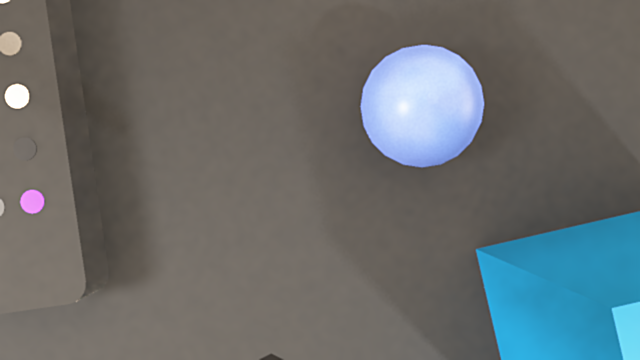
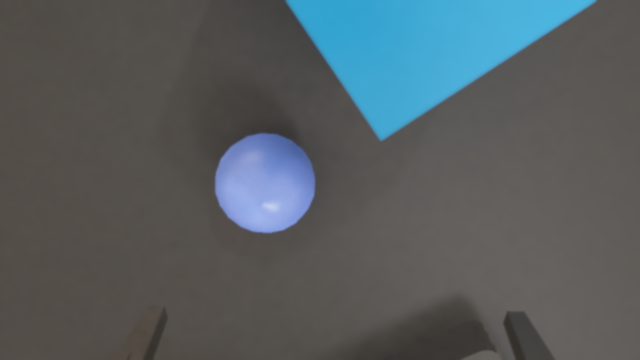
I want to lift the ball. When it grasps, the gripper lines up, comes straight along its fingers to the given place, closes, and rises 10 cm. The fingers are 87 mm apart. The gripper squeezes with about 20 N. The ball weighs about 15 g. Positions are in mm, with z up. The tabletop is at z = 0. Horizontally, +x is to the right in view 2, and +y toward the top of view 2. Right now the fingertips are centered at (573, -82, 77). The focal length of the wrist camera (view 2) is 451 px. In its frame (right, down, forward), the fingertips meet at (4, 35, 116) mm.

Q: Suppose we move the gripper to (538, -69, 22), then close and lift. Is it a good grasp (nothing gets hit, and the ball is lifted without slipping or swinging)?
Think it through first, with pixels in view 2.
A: Open fingertips: (120, 186) and (357, 188)
Their height above the table: 22 mm
Way in: clear.
The fingers overlap it by 15 mm from their tips.
Width at the pads: 35 mm
Once gripped, the pads press on it about 10° from head-on.
Weight: about 15 g
Center of mass: (265, 183)
The pads can hold that.
Answer: Yes.

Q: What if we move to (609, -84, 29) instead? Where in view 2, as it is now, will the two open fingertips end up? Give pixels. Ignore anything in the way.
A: (312, 235) and (558, 237)

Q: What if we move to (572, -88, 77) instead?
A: (164, 331) and (497, 337)

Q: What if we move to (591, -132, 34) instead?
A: (267, 352) and (495, 357)

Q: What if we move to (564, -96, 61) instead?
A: (161, 317) and (450, 321)
